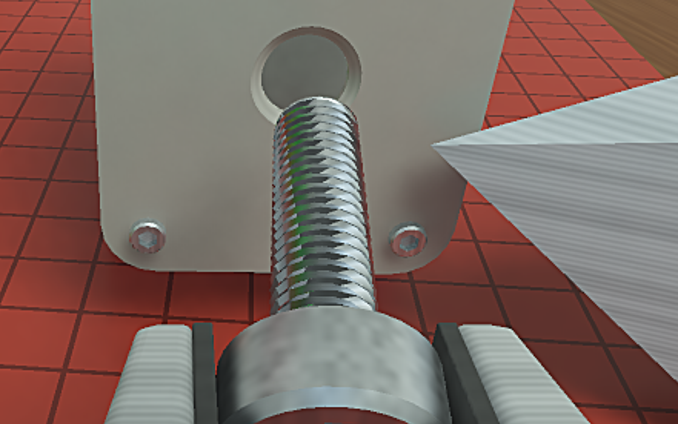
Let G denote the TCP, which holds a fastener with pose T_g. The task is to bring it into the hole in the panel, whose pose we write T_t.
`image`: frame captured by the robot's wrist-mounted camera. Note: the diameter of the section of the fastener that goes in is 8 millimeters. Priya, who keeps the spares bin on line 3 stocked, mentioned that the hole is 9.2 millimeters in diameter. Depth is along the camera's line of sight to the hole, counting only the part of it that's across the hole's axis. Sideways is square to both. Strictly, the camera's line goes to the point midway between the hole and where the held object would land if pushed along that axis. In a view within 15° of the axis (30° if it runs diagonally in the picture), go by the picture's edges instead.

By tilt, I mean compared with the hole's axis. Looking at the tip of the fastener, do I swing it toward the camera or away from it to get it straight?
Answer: Away

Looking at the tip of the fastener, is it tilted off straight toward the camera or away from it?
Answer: Toward

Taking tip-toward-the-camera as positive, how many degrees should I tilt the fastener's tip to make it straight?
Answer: -6 degrees

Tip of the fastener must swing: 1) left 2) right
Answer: 1
